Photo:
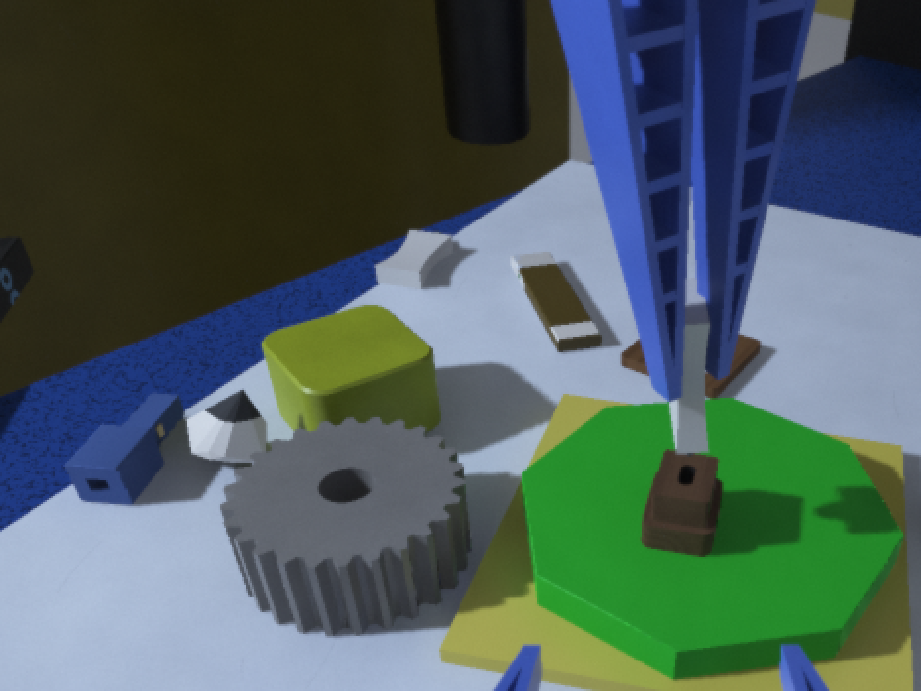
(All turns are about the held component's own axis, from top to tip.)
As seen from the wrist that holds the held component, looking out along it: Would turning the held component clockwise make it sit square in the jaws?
No
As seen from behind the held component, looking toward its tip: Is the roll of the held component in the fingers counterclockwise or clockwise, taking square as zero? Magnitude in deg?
Clockwise, 31 degrees
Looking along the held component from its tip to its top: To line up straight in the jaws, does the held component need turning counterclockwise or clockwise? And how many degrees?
Clockwise, 31 degrees
